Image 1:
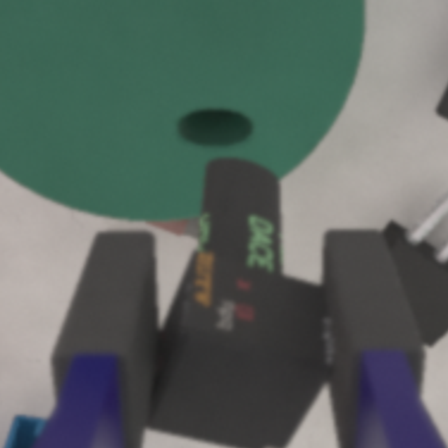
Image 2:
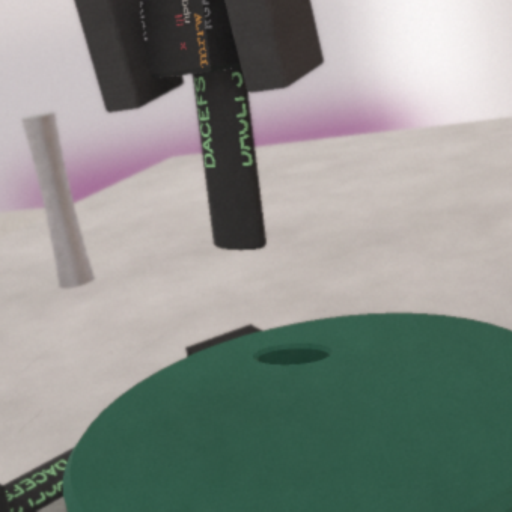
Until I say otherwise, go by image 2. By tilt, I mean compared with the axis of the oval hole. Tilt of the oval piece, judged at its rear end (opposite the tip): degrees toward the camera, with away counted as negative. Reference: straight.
-4°
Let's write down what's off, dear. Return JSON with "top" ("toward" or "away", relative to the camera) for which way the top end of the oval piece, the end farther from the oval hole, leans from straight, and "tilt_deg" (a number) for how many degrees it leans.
{"top": "away", "tilt_deg": 4}
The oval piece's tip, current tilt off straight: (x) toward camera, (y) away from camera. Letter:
x
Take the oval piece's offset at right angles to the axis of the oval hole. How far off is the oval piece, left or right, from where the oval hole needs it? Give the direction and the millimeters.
7.0 mm left
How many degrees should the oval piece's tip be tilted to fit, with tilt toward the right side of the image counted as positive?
4°
